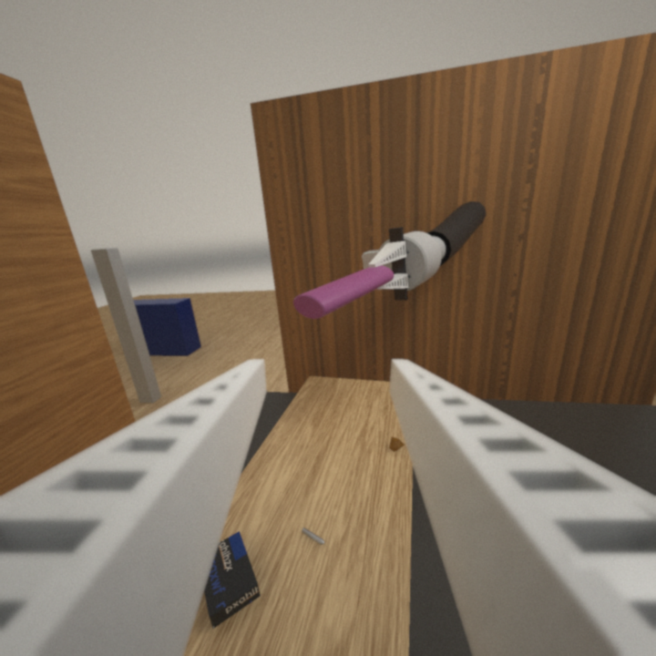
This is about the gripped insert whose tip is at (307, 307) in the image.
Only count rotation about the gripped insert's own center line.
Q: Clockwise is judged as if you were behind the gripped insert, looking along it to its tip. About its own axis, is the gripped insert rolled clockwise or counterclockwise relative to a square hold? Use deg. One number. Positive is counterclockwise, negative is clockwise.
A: 10
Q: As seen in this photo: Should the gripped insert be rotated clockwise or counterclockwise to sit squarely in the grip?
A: Counterclockwise
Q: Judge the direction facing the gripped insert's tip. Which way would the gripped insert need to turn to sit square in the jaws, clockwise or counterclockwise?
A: Counterclockwise
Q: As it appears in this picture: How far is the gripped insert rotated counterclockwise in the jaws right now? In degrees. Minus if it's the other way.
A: -10
